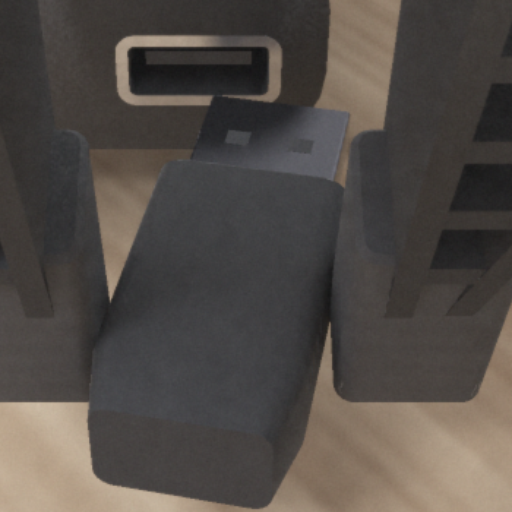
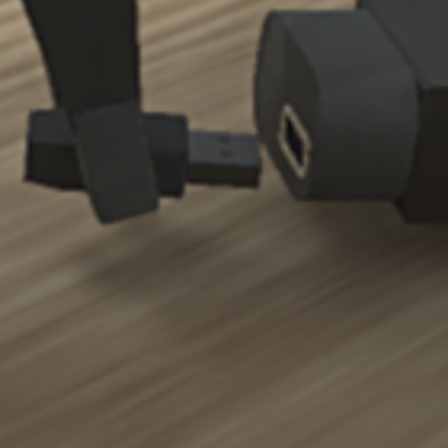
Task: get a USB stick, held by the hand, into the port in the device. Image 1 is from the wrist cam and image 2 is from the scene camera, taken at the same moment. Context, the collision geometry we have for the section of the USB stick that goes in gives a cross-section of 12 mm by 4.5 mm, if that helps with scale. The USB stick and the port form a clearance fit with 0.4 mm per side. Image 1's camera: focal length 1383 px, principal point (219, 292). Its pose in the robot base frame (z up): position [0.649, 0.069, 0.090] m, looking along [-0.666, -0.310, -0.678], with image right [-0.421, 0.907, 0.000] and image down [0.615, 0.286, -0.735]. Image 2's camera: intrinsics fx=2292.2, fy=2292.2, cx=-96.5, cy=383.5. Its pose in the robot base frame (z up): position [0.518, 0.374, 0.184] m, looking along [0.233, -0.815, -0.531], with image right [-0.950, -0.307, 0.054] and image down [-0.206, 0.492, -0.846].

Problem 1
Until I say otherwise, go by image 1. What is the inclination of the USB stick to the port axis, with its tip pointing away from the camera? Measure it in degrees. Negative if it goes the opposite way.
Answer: -1

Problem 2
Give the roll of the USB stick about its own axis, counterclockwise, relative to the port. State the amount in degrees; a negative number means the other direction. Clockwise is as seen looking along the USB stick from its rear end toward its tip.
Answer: 0

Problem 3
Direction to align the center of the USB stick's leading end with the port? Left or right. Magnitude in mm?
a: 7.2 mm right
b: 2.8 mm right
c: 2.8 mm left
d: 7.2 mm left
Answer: d

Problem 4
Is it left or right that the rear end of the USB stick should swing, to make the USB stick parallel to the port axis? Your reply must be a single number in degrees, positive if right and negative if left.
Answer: 12

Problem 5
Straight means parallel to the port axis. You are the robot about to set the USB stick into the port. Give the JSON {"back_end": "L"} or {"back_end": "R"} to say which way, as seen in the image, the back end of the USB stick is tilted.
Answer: {"back_end": "L"}

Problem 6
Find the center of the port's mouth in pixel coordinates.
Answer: (198, 71)

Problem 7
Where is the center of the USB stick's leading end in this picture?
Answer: (280, 122)

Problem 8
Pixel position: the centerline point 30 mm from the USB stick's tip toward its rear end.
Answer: (206, 371)

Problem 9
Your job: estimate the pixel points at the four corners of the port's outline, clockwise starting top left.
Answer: (127, 46), (269, 46), (268, 95), (129, 95)

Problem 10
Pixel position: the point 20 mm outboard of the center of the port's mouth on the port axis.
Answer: (196, 210)

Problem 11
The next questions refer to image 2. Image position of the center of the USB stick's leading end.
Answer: (259, 161)

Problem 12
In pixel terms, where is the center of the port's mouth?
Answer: (294, 141)

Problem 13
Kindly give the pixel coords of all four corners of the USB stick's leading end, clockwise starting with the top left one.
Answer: (259, 133), (262, 165), (259, 190), (256, 157)

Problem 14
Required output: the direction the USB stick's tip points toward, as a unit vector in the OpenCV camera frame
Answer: [1.00, 0.07, -0.06]

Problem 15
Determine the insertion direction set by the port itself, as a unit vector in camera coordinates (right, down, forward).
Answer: [0.99, -0.02, 0.13]

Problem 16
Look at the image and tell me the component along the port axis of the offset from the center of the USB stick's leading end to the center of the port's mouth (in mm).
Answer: 7.9 mm

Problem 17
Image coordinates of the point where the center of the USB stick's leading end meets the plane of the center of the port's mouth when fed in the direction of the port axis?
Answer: (306, 161)

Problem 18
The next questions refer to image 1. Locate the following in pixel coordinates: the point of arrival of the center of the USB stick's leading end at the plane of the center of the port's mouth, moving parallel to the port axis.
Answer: (277, 72)

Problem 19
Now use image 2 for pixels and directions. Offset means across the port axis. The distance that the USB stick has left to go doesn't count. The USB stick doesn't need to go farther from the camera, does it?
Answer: Yes, it does.

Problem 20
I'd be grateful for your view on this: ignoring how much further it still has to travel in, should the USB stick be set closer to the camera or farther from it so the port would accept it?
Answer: farther
